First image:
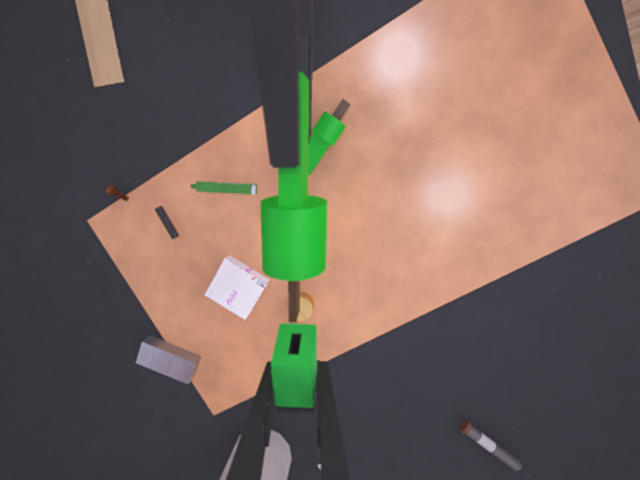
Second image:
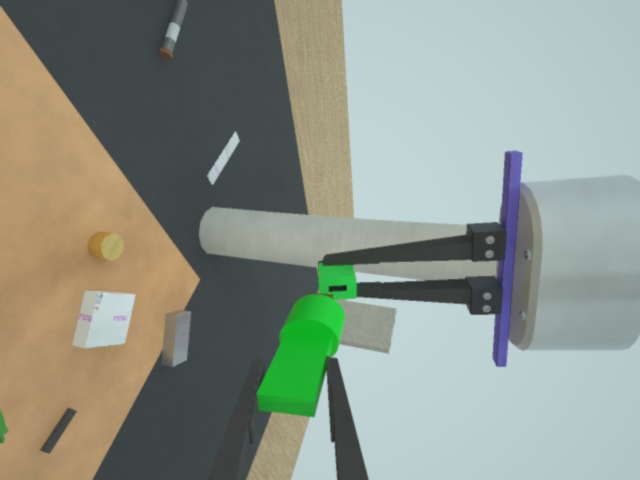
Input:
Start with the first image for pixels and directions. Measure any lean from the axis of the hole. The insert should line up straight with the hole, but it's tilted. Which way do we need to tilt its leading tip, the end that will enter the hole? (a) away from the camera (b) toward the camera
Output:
a

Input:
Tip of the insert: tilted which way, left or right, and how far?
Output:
2.7° to the left

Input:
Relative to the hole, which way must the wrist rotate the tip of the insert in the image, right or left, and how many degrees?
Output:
Right, 2.7 degrees

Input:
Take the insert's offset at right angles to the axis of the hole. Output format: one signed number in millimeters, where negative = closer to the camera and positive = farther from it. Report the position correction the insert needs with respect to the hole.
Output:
-7.4
